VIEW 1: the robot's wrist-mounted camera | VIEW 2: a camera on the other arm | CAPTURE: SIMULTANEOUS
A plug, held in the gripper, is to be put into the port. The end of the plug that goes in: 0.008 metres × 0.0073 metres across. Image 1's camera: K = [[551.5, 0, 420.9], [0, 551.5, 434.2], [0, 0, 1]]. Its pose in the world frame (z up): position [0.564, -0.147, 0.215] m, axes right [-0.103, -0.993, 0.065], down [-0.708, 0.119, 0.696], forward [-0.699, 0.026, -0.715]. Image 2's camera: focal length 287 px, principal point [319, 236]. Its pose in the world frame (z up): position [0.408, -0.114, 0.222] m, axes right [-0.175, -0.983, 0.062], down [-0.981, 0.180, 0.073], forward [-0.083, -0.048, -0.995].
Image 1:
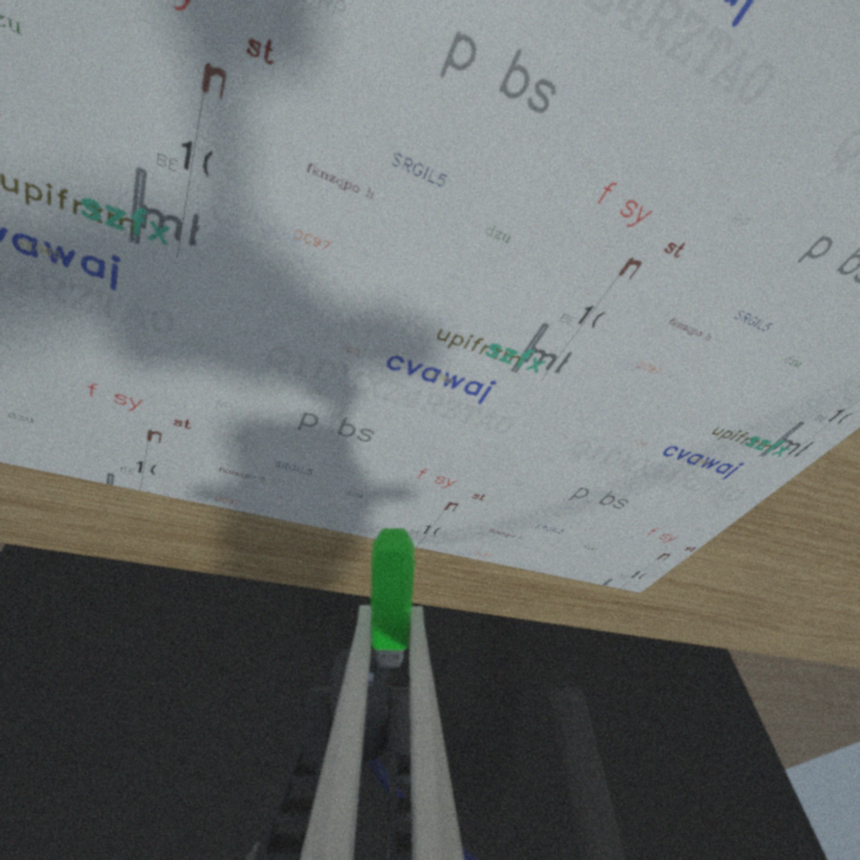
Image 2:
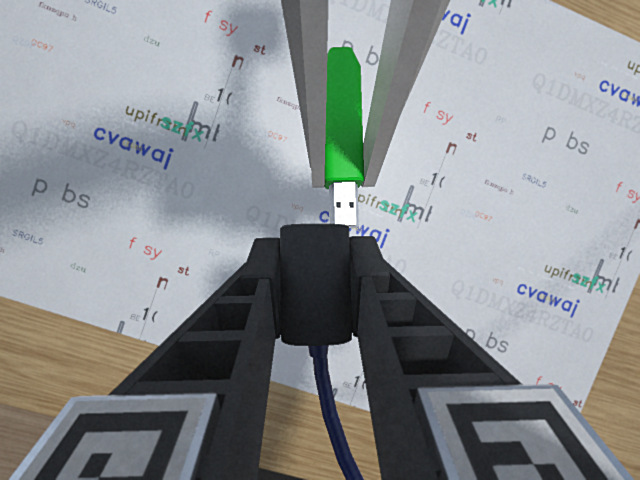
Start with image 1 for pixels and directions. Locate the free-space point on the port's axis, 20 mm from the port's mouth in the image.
[361, 634]
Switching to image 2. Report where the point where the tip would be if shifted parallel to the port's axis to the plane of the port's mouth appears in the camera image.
[344, 229]
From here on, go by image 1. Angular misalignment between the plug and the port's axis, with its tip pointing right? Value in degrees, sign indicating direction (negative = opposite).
0
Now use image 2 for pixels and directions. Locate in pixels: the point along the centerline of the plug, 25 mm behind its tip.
[342, 140]
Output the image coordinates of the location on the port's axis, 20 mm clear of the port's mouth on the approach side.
[314, 153]
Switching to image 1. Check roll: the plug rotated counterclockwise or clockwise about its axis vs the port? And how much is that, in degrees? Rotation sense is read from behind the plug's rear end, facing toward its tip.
0 deg
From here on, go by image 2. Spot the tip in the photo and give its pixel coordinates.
[344, 227]
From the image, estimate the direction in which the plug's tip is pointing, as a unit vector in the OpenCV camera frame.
[0.02, 1.00, -0.07]
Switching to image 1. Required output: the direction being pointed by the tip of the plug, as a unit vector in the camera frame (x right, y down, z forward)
[-0.05, 0.81, 0.59]
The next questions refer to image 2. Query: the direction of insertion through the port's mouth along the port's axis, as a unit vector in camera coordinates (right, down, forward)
[0.02, 1.00, -0.07]
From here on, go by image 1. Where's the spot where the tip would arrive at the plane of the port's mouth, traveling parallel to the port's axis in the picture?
[389, 657]
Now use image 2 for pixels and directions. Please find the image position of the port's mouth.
[316, 228]
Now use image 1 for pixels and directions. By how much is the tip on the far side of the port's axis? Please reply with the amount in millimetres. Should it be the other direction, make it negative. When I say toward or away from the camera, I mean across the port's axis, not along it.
5
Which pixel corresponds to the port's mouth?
[362, 675]
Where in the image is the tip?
[389, 656]
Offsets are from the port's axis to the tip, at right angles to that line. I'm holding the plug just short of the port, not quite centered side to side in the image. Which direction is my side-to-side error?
Rightward.
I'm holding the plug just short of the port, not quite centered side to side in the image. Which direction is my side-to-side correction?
Leftward.
